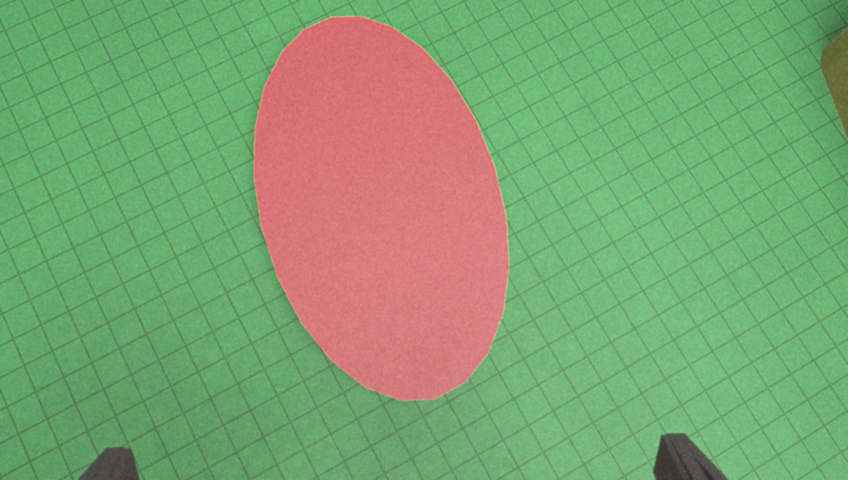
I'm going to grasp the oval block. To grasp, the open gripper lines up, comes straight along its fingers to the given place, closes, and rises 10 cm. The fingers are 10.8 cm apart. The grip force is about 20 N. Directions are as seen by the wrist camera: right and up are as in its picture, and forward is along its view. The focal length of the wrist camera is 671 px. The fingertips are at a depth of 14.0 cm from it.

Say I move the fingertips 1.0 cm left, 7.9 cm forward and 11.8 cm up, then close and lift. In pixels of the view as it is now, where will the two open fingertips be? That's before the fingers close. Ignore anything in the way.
(211, 19) and (543, 19)

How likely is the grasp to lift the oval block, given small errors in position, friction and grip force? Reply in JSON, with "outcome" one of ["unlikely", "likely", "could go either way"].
{"outcome": "unlikely"}
